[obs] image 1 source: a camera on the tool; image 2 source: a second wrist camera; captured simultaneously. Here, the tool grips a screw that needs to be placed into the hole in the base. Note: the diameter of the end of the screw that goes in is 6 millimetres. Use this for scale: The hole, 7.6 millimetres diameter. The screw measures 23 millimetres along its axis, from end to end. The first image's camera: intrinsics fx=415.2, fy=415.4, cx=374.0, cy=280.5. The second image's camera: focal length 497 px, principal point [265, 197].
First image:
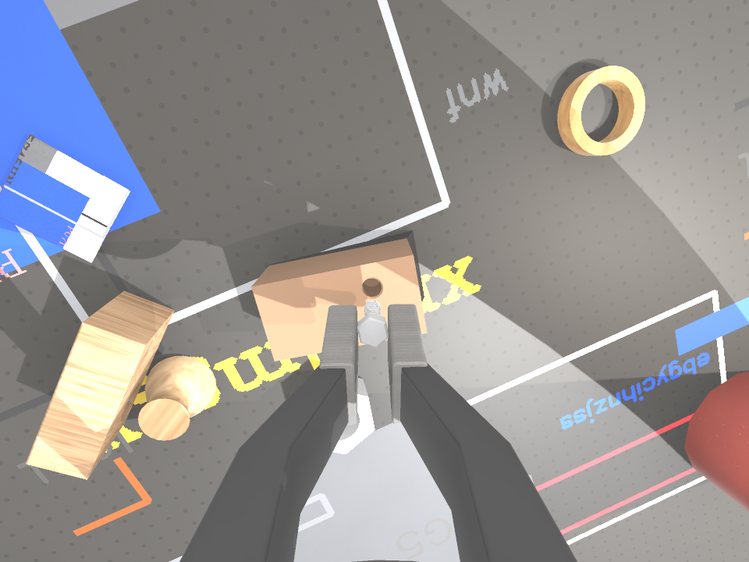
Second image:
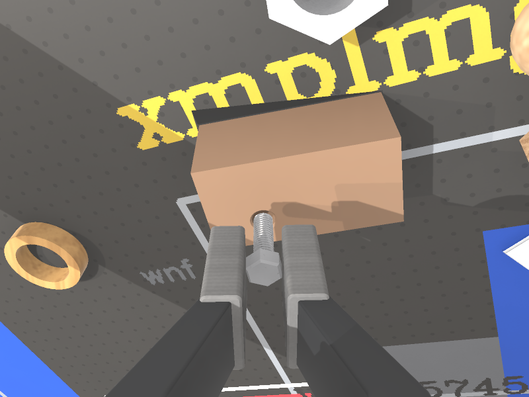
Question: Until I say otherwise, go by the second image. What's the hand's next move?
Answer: Shift the screw 5.3 mm further from the camera. Then slide it straight in.
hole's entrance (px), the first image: [371, 288]
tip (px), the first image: [372, 306]
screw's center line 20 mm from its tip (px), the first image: [372, 329]
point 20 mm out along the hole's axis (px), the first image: [372, 307]
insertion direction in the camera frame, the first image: [-0.01, -0.31, 0.95]
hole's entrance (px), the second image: [263, 220]
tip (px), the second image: [263, 219]
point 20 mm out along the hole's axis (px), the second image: [264, 265]
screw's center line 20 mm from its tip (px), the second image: [263, 266]
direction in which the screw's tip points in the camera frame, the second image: [-0.02, -0.61, 0.79]
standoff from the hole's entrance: 5.8 mm
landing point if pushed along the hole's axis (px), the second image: [262, 207]
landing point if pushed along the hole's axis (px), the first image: [372, 301]
